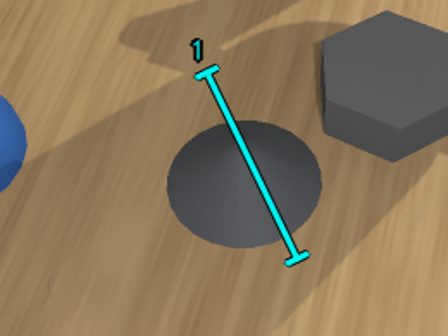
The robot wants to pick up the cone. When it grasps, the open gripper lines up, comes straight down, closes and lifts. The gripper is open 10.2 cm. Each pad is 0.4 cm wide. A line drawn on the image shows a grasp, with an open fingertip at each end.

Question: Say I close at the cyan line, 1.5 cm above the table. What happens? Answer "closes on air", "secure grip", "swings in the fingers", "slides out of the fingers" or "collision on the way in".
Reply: slides out of the fingers
